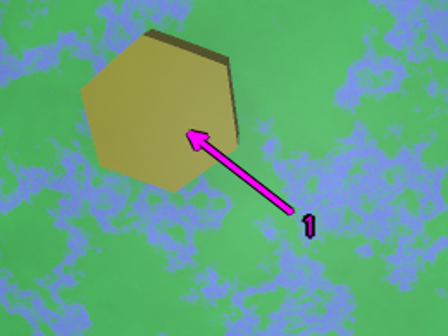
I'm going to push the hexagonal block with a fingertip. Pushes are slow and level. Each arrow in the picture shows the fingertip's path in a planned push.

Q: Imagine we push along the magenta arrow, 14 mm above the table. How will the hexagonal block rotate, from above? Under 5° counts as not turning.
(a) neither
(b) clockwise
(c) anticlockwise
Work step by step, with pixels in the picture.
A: The push goes from (290, 211) to (190, 134).
In the picture, it goes mostly left.
The center of mass is at (162, 111).
The push's line passes through the center of mass.
Pushing left, through the center of mass, slides it with almost no turn.
Answer: a
